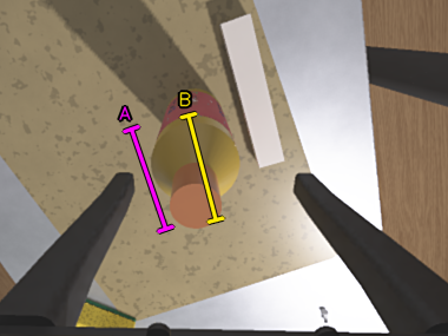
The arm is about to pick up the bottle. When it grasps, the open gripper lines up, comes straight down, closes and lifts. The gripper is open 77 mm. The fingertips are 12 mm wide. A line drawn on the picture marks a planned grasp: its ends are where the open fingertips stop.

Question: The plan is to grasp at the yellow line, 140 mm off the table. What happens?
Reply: It's held firmly, and lifts cleanly.
